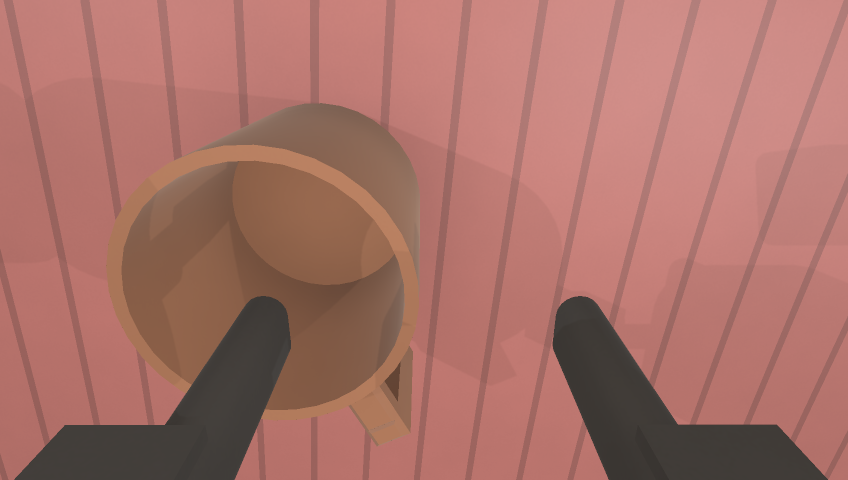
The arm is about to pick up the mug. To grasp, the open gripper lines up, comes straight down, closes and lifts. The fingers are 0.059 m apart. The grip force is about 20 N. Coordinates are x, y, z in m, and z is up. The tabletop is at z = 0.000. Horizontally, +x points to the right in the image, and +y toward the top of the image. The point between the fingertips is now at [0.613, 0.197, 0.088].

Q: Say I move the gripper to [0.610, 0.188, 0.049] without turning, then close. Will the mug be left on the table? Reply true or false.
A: false

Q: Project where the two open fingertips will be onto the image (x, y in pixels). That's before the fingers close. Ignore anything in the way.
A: [314, 279] and [507, 279]

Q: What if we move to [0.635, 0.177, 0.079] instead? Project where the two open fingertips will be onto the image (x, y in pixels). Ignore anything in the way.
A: [391, 371] and [619, 371]
